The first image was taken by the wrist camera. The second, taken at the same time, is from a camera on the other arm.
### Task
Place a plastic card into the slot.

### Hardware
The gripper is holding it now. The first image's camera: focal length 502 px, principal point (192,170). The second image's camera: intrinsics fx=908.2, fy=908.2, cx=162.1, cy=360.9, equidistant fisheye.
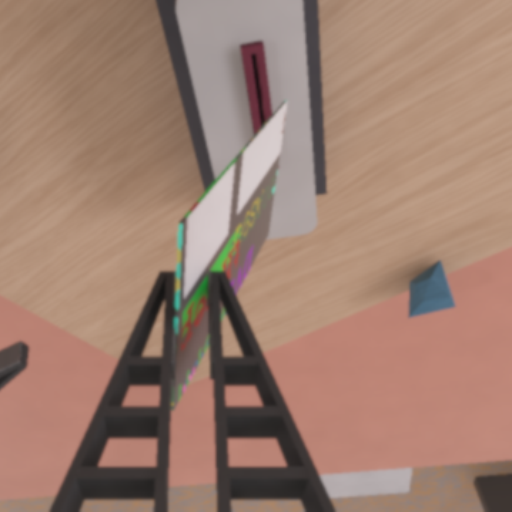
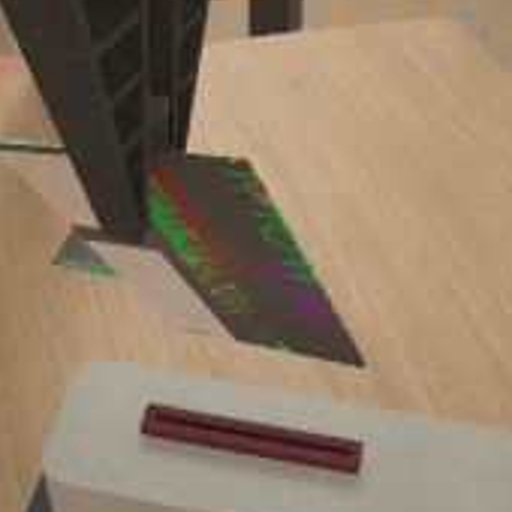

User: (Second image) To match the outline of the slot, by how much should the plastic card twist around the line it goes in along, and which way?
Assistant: Anticlockwise, 12°.
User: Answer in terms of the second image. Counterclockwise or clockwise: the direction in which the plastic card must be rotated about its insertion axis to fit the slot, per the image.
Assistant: counterclockwise
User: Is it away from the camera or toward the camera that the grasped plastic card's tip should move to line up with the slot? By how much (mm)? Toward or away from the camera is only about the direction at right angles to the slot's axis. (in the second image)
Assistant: Toward, 1.2 mm
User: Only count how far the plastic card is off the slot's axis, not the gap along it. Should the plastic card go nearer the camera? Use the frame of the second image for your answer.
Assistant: Yes
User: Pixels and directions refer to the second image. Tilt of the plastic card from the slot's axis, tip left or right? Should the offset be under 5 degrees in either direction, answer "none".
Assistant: Right
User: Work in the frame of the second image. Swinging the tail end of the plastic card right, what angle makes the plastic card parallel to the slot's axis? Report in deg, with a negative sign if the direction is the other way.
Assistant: 20
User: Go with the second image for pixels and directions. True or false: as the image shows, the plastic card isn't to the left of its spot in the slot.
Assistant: True
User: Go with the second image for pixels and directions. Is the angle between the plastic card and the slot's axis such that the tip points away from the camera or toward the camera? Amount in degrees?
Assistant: Away, 19 degrees
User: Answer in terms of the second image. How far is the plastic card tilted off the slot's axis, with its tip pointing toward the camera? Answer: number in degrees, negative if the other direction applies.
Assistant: -19
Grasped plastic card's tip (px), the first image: (276,171)
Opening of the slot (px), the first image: (261,114)
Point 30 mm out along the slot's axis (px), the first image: (270,159)
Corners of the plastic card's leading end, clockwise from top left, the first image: (284,103), (287,104), (269,231), (267,230)
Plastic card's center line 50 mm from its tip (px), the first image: (230,242)
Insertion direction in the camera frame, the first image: [0.00, -0.64, 0.77]
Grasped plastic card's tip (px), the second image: (265,346)
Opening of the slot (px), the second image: (251,434)
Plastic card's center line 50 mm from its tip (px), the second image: (187,248)
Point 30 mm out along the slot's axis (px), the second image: (257,363)
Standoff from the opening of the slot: 35.4 mm
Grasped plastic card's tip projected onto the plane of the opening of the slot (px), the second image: (258,431)
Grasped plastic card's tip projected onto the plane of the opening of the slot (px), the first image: (265,116)
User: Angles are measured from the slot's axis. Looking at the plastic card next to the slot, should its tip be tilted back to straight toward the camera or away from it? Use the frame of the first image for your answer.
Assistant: Its tip should be tilted back toward the camera.
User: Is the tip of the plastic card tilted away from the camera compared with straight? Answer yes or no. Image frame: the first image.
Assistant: yes
